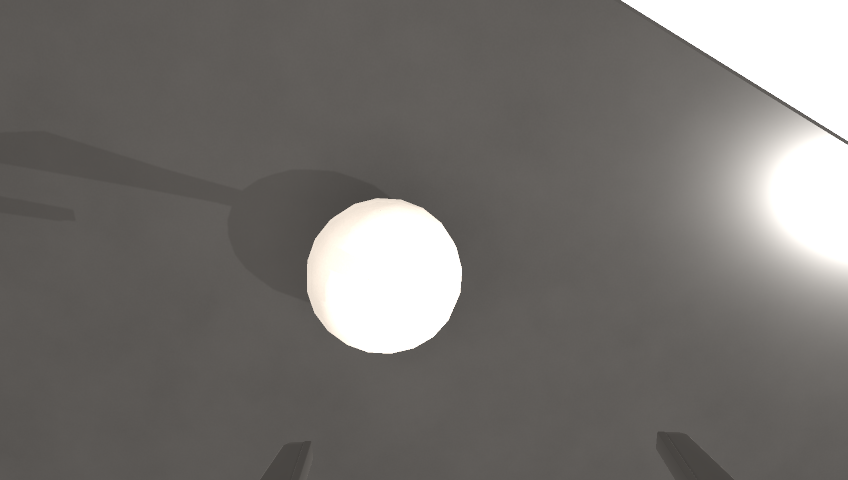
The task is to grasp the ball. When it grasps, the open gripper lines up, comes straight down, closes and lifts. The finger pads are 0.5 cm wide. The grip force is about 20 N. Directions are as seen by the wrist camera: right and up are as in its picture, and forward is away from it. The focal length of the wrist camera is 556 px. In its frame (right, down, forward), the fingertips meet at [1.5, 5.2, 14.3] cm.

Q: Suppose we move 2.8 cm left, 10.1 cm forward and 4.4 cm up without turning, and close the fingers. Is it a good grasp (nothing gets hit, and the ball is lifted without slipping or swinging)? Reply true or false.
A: true

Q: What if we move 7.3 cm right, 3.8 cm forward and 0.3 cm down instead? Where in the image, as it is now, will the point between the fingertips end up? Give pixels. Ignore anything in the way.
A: [694, 411]
